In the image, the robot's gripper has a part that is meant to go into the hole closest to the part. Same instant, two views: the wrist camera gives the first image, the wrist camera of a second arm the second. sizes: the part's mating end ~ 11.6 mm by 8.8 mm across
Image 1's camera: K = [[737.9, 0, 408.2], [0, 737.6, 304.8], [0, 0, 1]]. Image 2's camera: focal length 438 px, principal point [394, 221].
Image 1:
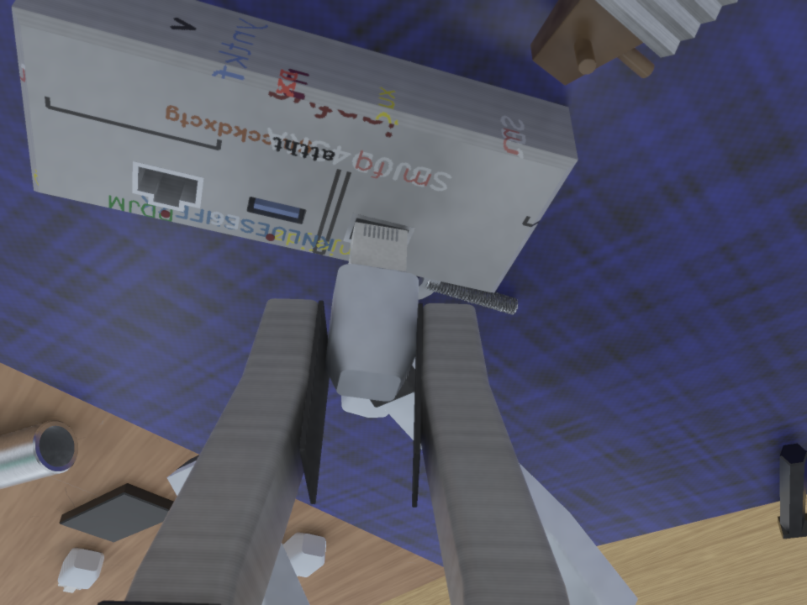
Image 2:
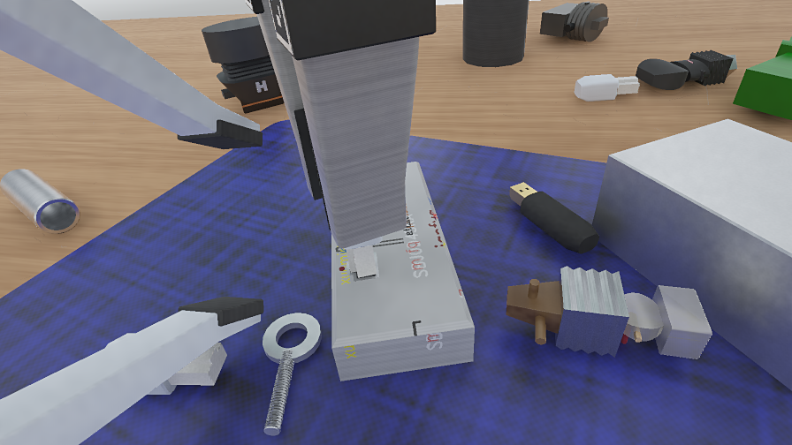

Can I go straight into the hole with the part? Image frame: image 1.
Not yet. Twist the part 5.4° clockwise, as seen from its rear end. Then slide it straight in.

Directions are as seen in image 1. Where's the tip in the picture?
[378, 235]

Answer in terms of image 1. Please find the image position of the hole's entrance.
[378, 234]

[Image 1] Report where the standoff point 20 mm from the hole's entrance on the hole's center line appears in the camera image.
[373, 304]

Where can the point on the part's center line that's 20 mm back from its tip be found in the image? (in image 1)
[373, 306]

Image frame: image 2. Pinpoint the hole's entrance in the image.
[365, 266]

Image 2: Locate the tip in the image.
[364, 265]

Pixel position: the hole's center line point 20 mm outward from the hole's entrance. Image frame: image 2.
[358, 221]

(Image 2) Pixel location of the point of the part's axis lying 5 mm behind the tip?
[363, 255]

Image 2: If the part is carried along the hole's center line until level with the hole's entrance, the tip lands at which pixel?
[365, 266]

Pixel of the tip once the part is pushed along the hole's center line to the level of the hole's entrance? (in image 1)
[379, 234]
